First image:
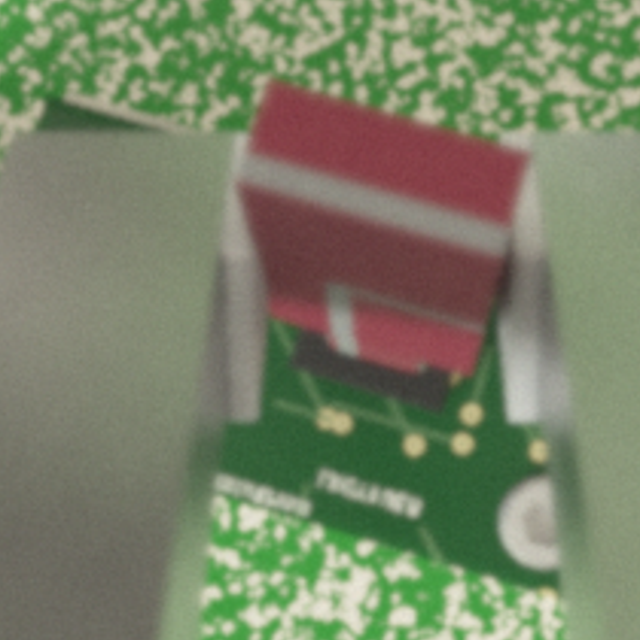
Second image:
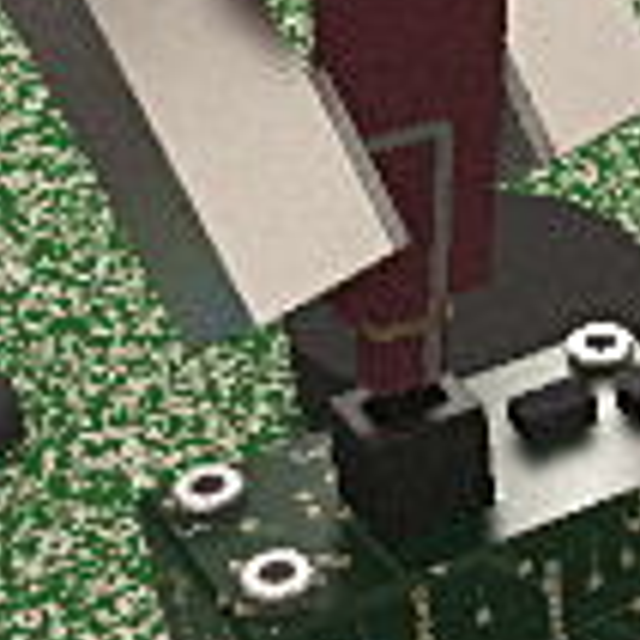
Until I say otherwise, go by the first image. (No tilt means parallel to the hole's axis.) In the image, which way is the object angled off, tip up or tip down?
Tip down

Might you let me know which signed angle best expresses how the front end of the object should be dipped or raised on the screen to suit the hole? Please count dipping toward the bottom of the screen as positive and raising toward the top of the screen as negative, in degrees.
-11°

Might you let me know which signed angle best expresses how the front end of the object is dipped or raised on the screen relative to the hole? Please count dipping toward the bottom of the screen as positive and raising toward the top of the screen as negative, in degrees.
+11°

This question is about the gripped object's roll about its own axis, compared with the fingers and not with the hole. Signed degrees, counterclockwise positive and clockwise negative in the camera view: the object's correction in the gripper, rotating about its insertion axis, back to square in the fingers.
16°

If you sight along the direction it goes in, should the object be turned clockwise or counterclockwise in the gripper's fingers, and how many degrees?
Counterclockwise, 16 degrees

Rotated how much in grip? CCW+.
-16°
